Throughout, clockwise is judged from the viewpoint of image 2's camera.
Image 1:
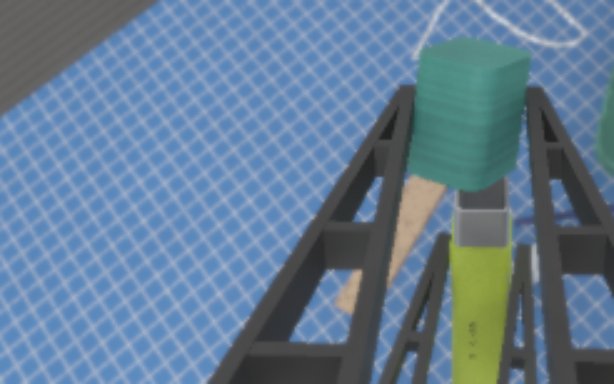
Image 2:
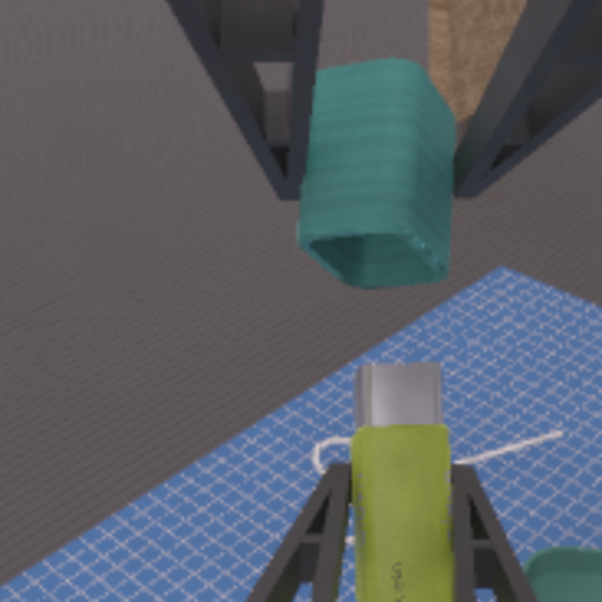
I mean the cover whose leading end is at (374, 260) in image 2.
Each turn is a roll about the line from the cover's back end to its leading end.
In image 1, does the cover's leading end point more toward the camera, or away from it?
away
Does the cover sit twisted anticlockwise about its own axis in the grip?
yes
